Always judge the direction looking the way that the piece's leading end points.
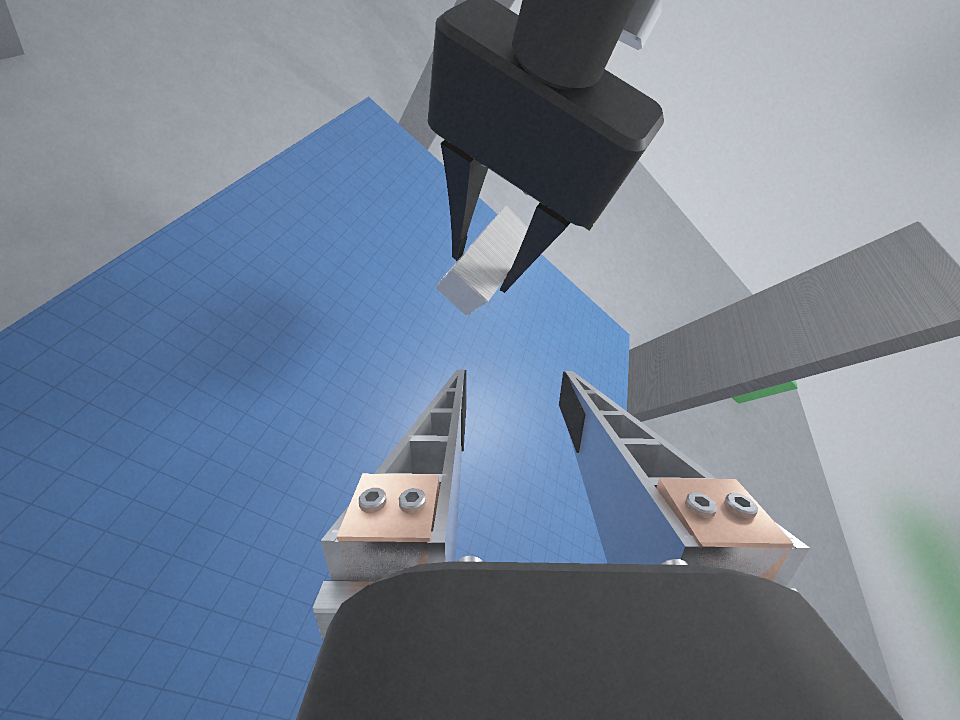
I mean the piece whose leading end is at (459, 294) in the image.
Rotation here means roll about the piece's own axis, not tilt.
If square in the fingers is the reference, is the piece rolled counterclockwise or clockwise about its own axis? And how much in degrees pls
18° counterclockwise
